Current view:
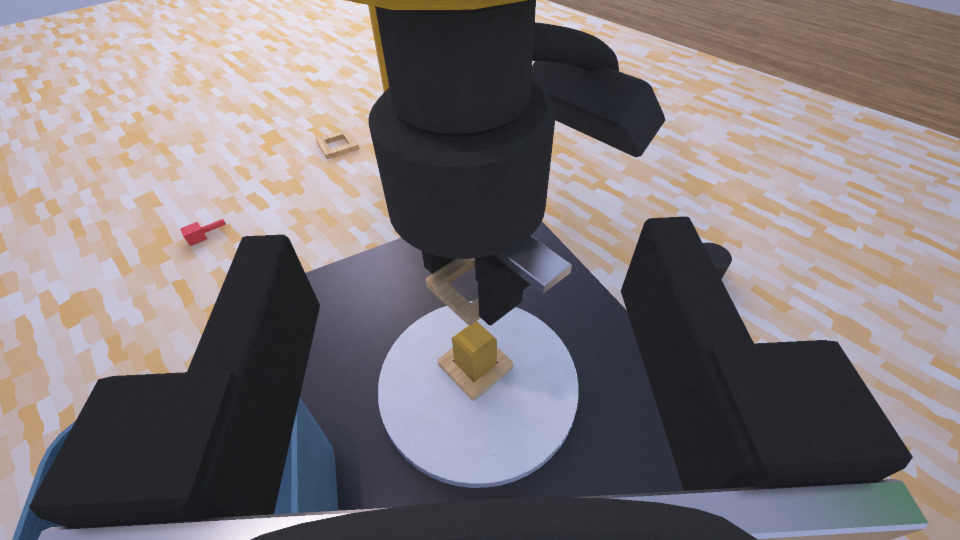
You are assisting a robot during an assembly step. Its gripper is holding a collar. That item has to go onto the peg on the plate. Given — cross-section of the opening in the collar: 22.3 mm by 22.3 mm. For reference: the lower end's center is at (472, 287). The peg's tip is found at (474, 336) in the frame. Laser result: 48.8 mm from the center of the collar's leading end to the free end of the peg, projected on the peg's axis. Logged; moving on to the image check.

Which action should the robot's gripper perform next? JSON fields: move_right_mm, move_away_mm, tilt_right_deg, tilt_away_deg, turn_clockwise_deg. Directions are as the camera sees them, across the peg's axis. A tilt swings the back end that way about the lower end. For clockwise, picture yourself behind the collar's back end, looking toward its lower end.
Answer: {"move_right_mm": -0.5, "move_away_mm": -0.5, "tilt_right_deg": 0, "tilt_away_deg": 0, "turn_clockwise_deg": 0}

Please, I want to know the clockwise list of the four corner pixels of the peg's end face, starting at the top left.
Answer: (455, 336), (475, 321), (492, 337), (472, 352)

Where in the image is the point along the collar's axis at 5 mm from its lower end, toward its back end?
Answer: (472, 281)

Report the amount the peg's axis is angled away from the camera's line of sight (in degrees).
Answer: 34°

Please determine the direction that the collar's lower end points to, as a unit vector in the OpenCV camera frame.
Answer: [0.02, 0.67, 0.74]

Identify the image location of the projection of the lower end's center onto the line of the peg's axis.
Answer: (472, 287)

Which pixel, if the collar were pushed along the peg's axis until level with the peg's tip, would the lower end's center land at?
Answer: (474, 336)

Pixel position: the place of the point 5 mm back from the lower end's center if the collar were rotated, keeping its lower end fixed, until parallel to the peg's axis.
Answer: (472, 281)
